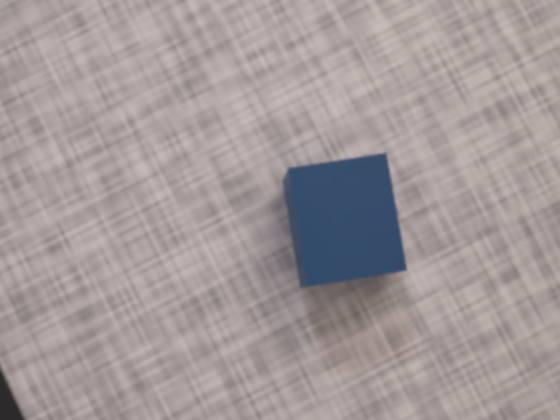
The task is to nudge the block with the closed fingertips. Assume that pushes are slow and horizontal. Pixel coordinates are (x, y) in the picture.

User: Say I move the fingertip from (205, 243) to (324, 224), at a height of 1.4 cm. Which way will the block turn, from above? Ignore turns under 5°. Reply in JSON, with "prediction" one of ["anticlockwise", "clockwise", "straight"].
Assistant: {"prediction": "straight"}
